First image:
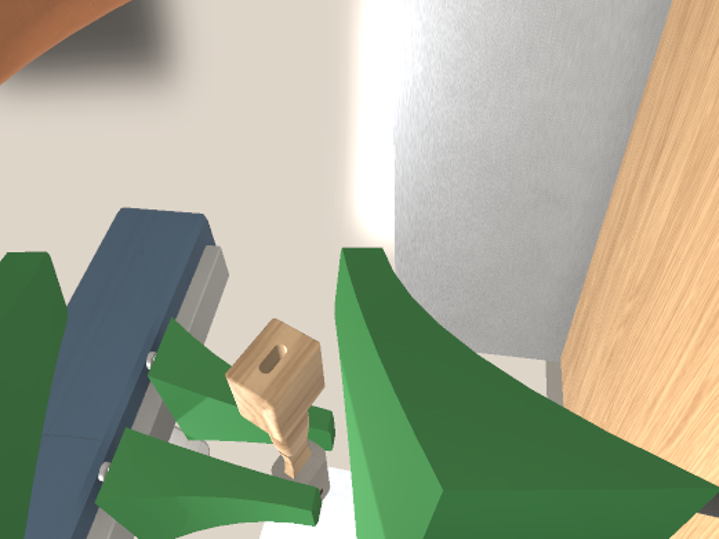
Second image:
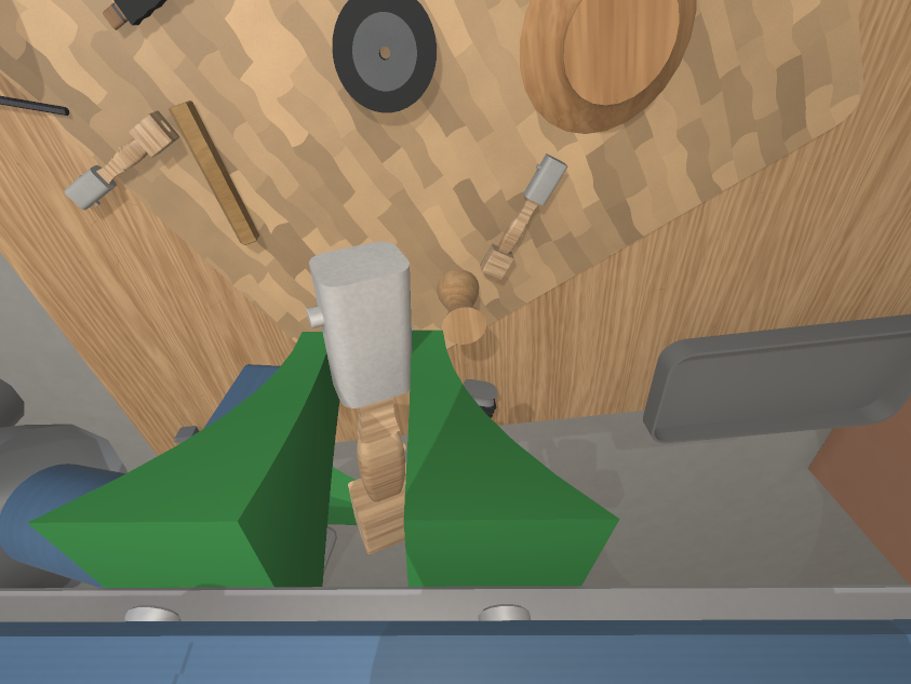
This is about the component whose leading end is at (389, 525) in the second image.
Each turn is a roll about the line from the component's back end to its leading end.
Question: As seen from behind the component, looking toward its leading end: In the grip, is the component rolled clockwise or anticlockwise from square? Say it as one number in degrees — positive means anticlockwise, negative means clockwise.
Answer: 23
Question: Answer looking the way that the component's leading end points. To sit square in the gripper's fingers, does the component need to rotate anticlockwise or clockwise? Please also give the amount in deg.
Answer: clockwise, 23 degrees
